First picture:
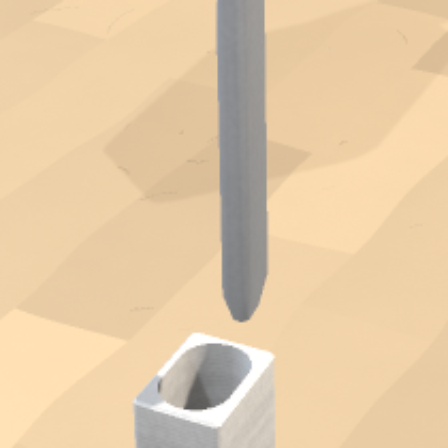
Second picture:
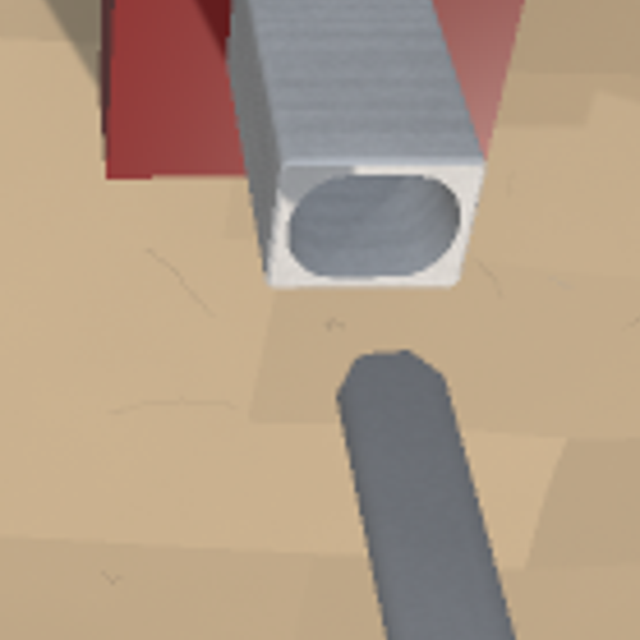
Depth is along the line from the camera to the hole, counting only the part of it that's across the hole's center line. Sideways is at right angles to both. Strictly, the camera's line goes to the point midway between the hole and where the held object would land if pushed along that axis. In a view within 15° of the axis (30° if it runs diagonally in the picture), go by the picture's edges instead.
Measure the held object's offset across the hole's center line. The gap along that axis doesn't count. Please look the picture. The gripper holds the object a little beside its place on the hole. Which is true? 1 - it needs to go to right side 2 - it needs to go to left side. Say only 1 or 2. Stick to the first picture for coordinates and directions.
2
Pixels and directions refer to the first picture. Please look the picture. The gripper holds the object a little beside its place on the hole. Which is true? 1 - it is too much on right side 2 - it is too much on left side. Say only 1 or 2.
1
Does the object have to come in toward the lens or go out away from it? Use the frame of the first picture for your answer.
out
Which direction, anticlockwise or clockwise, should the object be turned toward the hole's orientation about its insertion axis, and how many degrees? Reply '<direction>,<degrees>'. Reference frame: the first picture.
clockwise,6
